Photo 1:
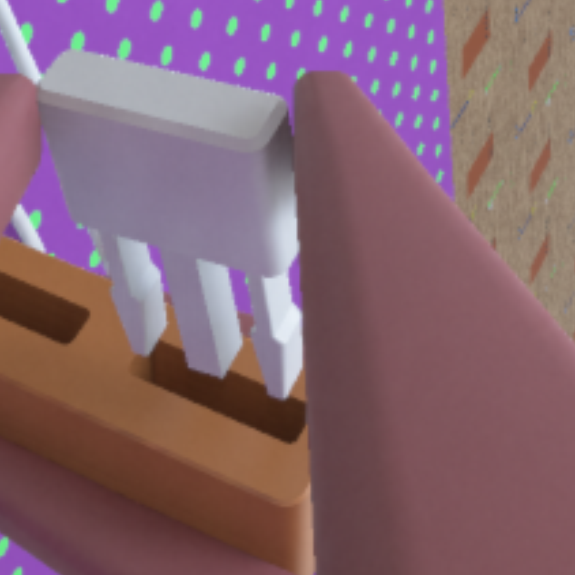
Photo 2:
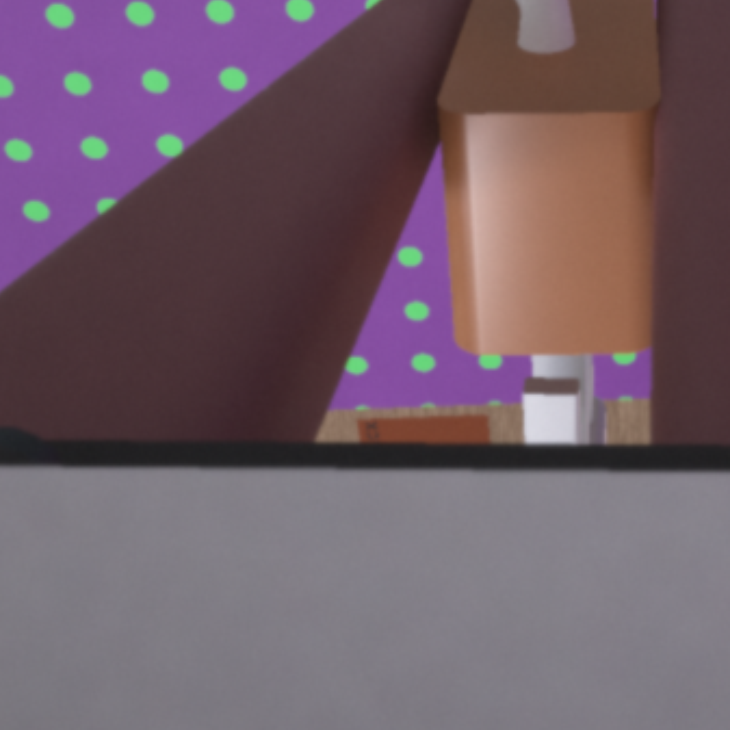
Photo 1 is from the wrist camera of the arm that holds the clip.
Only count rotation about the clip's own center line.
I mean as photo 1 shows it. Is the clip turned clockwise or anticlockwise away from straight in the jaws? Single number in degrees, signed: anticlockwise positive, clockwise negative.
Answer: -25

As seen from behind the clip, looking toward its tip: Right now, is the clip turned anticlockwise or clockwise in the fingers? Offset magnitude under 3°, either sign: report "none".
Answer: clockwise

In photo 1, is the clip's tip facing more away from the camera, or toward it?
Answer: away
